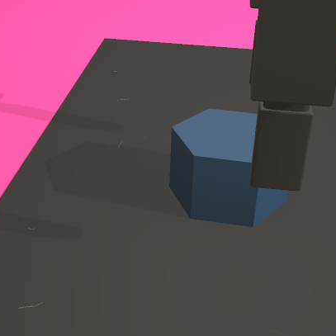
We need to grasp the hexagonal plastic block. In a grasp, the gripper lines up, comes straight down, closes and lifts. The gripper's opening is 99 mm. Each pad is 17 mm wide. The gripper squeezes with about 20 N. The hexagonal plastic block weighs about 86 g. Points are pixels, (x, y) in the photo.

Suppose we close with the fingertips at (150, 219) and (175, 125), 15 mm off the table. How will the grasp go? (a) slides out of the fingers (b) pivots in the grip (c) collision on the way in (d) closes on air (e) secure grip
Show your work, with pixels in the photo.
Way in: clear.
The fingers overlap it by 22 mm from their tips.
They meet a corner or a slope.
That's too steep for friction to hold.
Answer: a
